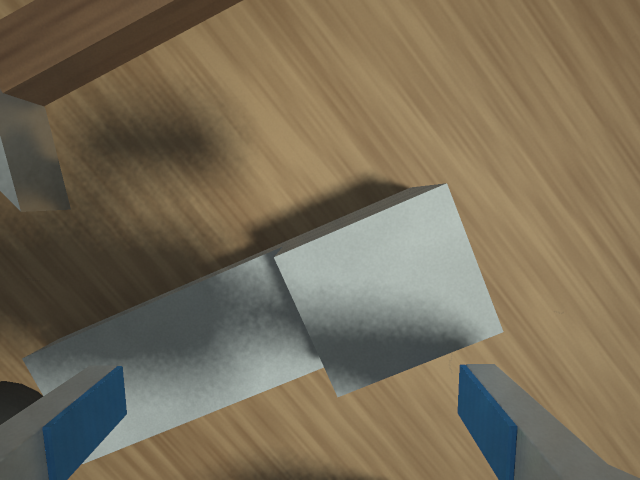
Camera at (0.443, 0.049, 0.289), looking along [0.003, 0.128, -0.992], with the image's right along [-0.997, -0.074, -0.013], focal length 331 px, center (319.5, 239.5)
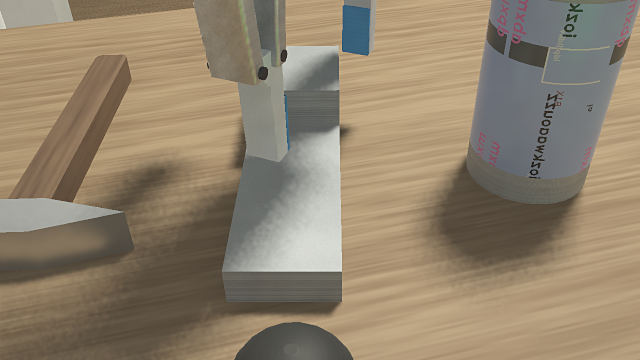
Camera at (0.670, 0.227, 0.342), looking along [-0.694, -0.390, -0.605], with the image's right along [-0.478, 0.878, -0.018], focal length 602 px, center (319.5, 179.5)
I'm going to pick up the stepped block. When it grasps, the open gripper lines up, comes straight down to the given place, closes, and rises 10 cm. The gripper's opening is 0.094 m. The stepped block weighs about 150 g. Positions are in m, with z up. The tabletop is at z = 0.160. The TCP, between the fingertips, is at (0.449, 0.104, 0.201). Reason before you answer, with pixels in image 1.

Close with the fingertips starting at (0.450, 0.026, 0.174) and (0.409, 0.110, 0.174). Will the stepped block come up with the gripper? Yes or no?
Open fingertips: (310, 124) and (405, 370)
Their height above the table: 0.014 m
Way in: clear.
The fingers overlap it by 0.024 m from their tips.
Width at the pads: 0.046 m
Once gripped, the pads press on it about 5° from head-on.
Weight: about 150 g
Center of mass: (281, 314), 0.034 m horizontally from the middle of where it's gripped
The pads can hold that.
Answer: Yes
